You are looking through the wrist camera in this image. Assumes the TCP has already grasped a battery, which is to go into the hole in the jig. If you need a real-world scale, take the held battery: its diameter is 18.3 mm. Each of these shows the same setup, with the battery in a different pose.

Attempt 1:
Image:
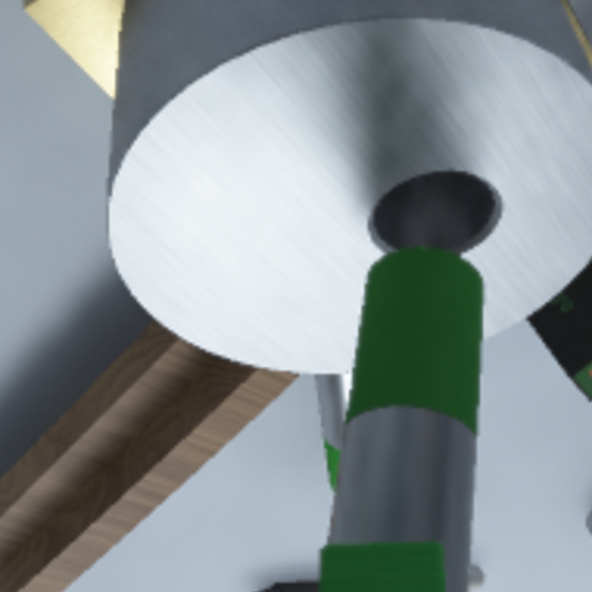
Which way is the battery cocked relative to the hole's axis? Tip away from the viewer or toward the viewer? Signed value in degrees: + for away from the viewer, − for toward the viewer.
4
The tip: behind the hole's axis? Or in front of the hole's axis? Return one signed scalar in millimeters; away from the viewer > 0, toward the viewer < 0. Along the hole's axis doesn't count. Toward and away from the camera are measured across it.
2.5
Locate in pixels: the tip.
[425, 284]
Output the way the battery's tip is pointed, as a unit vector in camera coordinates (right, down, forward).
[0.10, -0.63, 0.77]
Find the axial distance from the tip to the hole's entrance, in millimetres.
10.2 mm

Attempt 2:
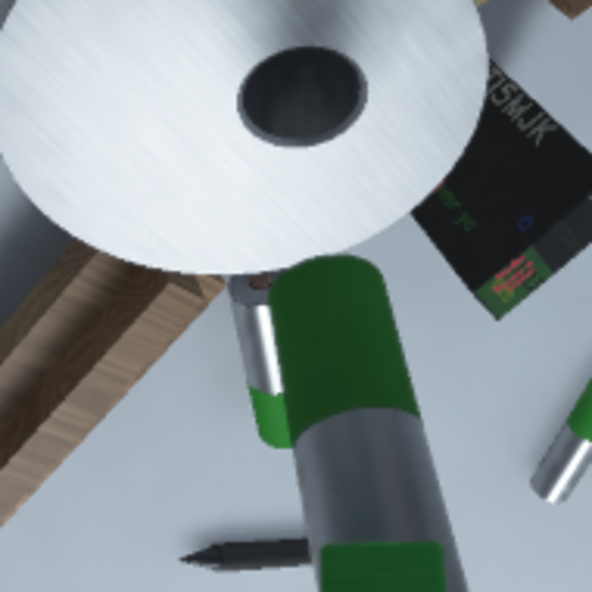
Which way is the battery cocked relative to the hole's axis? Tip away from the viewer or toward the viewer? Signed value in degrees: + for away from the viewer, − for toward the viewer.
2
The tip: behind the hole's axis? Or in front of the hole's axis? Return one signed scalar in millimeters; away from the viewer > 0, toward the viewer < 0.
15.4
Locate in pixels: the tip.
[326, 292]
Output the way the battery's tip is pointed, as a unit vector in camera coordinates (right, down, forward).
[-0.19, -0.60, 0.78]
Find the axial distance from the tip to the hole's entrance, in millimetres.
27.9 mm

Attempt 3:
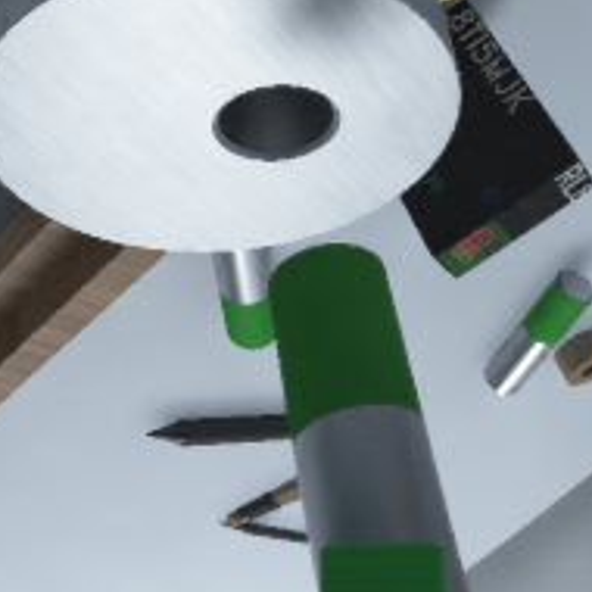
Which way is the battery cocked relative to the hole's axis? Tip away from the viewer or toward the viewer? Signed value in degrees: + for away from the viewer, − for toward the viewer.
11
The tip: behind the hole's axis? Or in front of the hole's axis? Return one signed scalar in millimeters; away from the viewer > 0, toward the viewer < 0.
0.2
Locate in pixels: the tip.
[326, 280]
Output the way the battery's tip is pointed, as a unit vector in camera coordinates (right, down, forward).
[-0.19, -0.64, 0.74]
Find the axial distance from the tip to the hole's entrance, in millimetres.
30.0 mm

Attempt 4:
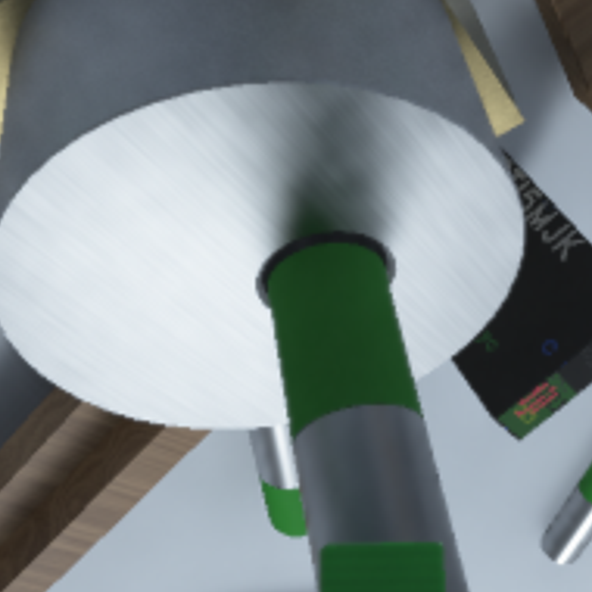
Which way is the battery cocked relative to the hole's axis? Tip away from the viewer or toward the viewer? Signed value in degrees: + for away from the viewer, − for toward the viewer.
0
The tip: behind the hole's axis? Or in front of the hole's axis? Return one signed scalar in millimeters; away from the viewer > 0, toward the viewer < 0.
0.0
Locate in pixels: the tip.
[326, 280]
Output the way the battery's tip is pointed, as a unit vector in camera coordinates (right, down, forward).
[-0.19, -0.64, 0.74]
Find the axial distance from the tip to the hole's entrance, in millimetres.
0.3 mm

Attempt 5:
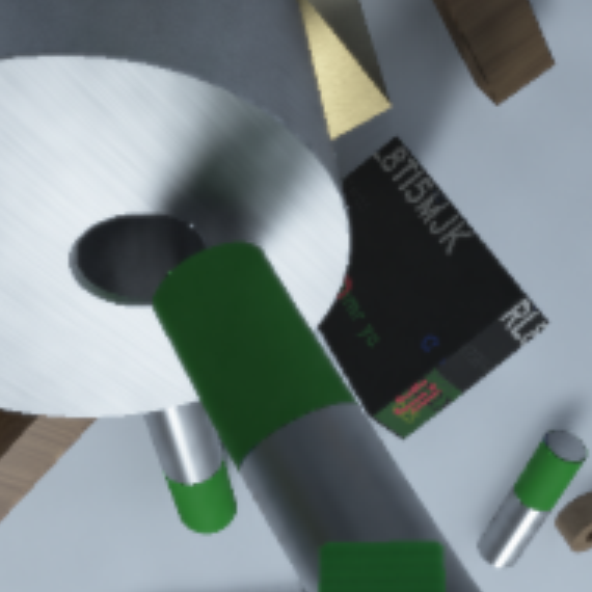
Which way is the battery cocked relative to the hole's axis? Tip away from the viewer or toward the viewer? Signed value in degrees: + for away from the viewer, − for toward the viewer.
-6
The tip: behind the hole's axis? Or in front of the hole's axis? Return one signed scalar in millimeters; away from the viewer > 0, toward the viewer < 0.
-1.6
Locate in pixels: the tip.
[209, 282]
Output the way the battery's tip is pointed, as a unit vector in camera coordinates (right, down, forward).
[-0.51, -0.65, 0.56]
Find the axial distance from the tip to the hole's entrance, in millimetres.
5.7 mm

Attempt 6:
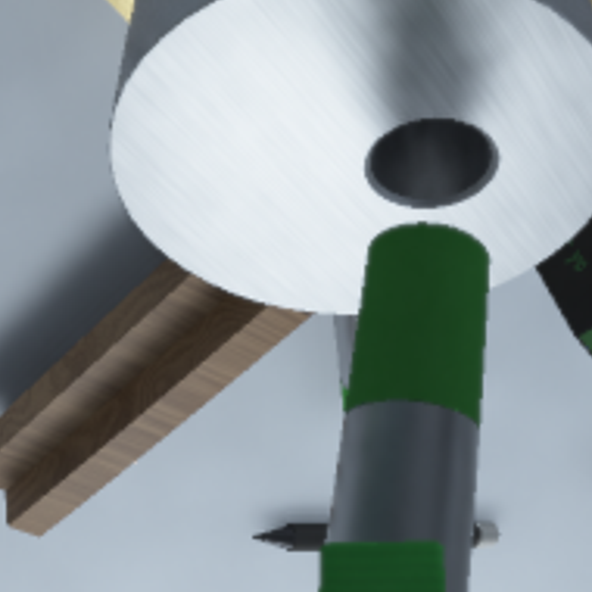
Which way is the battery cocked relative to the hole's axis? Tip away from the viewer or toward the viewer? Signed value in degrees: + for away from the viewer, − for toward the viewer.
-2
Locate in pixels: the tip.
[428, 255]
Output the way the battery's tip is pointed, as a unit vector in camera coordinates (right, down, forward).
[0.11, -0.72, 0.68]
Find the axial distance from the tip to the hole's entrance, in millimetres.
17.8 mm

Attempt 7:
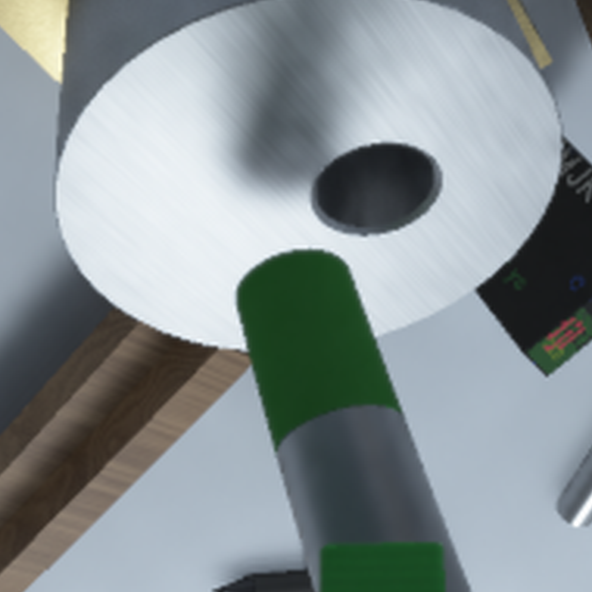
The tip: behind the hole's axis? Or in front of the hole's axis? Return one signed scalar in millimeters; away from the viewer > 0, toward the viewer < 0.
1.1
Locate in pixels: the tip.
[292, 287]
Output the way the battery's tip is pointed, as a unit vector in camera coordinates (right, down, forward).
[-0.29, -0.62, 0.73]
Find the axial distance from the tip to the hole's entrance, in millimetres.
14.7 mm

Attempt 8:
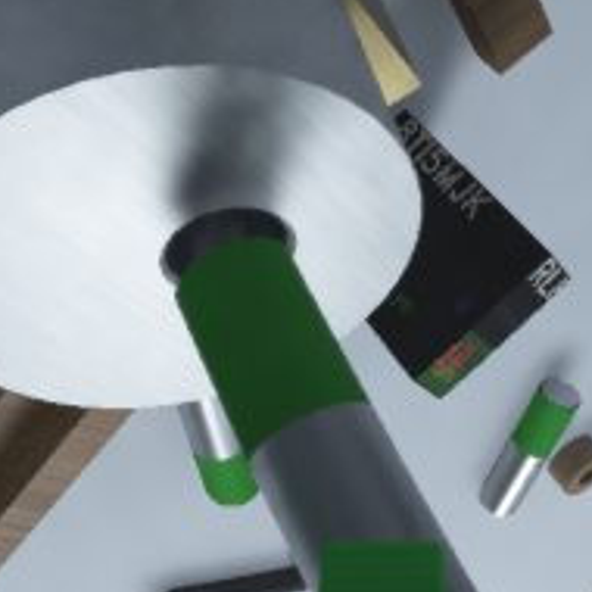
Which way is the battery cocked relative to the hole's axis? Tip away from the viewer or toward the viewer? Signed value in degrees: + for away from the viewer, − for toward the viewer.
-5
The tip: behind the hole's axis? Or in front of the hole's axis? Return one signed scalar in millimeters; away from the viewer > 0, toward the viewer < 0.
-5.8
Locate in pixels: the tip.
[232, 276]
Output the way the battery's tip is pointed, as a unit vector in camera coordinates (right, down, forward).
[-0.45, -0.67, 0.60]
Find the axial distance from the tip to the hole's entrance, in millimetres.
8.6 mm
